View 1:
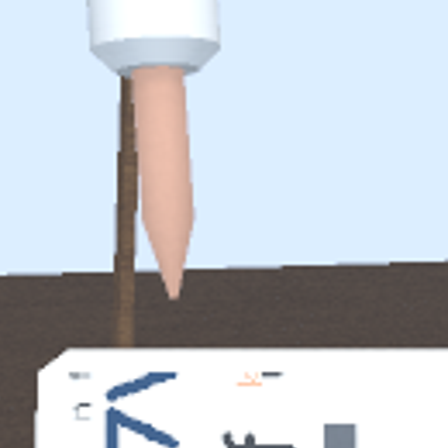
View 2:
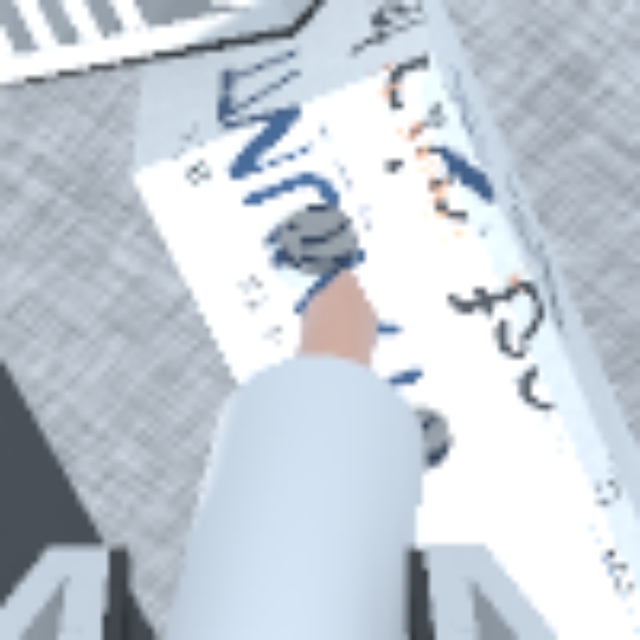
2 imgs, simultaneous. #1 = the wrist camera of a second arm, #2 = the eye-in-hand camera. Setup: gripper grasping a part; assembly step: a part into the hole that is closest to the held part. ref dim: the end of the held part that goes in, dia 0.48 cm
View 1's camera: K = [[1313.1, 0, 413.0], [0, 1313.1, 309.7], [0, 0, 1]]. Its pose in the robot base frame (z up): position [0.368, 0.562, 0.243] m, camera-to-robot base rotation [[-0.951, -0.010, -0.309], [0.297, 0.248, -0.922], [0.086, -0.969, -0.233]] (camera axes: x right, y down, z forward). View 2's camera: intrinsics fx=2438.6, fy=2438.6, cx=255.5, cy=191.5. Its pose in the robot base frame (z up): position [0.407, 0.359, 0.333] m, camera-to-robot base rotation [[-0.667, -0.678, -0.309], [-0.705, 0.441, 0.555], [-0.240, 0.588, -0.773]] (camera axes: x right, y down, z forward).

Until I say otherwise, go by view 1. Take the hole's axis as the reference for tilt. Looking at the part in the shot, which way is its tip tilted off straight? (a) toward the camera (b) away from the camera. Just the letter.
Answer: b
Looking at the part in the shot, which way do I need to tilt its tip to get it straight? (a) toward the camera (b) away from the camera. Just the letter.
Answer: a
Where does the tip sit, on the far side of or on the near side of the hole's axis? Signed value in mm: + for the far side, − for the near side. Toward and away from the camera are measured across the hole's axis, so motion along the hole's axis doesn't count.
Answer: +2
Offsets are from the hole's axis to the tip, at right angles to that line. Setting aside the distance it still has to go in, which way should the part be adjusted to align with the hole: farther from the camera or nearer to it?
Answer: Nearer
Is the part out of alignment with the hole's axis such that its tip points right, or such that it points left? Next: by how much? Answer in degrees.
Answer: 5° right
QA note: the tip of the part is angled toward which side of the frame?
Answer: Right
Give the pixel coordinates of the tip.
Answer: [173, 297]
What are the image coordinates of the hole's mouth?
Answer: [168, 353]
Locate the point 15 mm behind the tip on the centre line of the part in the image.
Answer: [162, 134]
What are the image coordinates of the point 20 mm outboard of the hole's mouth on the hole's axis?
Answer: [171, 134]
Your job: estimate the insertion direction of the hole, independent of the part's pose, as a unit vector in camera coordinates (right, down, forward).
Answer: [0.00, 1.00, -0.07]
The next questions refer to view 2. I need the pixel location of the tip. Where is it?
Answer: [348, 272]
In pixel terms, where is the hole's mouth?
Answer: [318, 246]
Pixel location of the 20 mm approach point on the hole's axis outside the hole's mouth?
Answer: [326, 399]
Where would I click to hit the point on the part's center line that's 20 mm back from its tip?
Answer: [323, 424]
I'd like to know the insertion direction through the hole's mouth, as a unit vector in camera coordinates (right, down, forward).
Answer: [0.00, -0.43, 0.90]
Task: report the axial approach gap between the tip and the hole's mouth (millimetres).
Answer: 5
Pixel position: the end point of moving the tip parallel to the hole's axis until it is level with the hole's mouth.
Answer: [346, 237]
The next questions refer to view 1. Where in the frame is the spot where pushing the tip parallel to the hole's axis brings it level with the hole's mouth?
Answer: [173, 353]
